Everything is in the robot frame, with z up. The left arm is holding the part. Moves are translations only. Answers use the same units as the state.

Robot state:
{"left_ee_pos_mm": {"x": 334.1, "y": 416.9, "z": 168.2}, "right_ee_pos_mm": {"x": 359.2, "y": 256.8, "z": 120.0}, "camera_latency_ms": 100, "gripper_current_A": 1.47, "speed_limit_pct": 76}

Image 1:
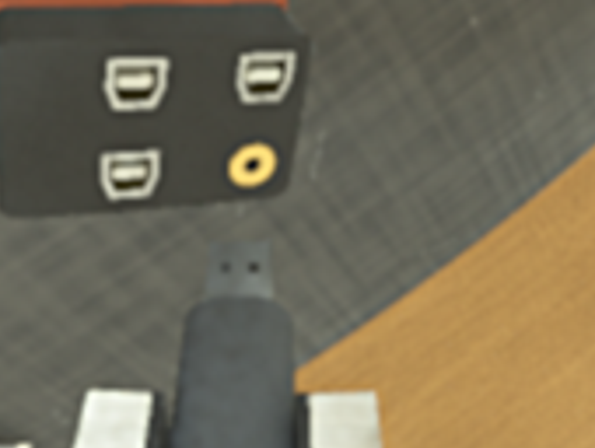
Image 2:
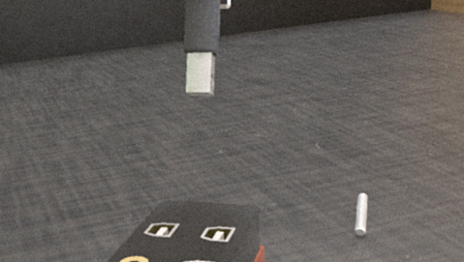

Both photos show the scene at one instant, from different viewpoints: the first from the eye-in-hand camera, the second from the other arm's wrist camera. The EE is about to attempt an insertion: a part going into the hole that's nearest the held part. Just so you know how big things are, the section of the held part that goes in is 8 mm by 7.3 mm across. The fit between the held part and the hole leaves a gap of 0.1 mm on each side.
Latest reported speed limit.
76%

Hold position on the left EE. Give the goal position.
{"x": 334.1, "y": 416.9, "z": 168.2}
